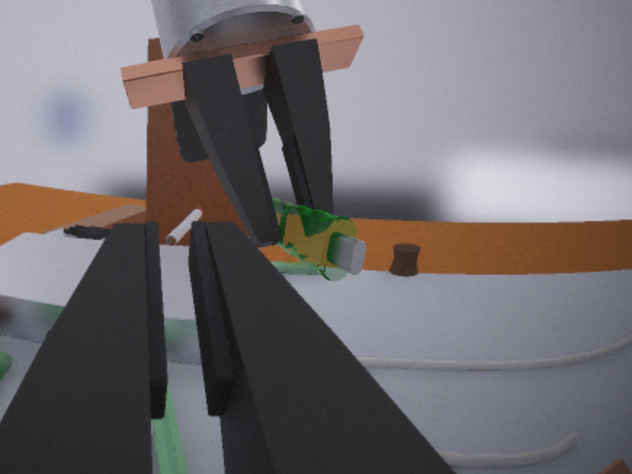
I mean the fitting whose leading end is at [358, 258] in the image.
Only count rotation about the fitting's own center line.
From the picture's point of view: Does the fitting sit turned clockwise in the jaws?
Yes
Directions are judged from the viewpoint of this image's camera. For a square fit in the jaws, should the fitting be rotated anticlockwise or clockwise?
Anticlockwise
